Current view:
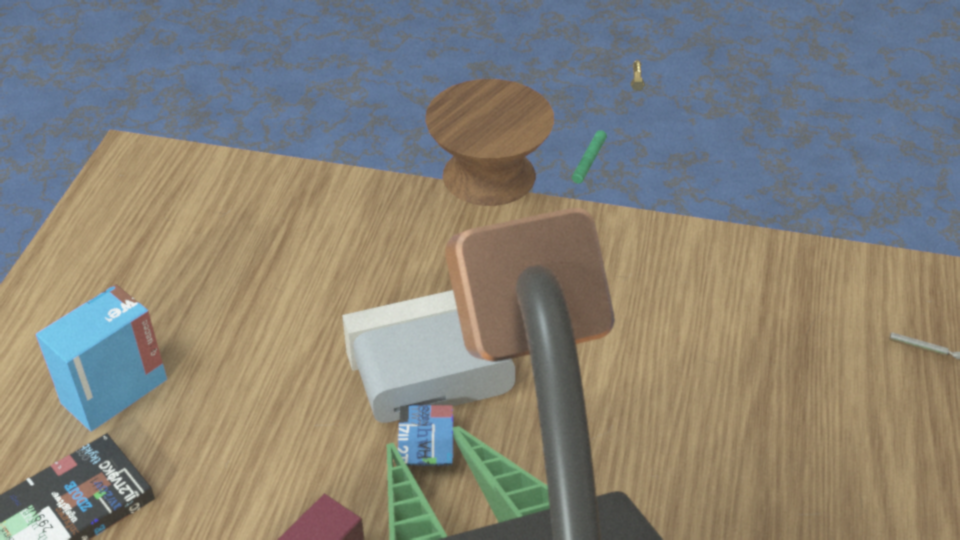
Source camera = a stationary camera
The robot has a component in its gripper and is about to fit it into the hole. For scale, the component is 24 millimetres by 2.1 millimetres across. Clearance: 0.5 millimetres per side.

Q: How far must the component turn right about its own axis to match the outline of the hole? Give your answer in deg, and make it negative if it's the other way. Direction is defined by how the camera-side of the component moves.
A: 0
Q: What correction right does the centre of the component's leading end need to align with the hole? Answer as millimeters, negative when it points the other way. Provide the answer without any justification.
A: -2.1
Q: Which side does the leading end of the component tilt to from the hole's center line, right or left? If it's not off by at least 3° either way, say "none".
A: Right
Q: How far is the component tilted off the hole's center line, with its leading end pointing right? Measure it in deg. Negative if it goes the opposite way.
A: 17
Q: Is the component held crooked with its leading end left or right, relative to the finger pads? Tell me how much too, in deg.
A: 17° right
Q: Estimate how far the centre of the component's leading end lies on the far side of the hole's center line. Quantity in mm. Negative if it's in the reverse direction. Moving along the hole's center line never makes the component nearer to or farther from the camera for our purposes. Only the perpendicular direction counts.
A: -1.3
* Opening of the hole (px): [420, 404]
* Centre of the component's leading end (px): [426, 406]
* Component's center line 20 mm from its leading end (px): [425, 442]
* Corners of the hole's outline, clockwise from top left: [394, 408], [446, 395], [446, 399], [394, 412]
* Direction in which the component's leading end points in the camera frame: [-0.01, -0.71, 0.70]
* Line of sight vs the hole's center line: 52°
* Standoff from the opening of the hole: 3.6 mm
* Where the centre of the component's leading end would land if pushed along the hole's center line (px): [424, 400]
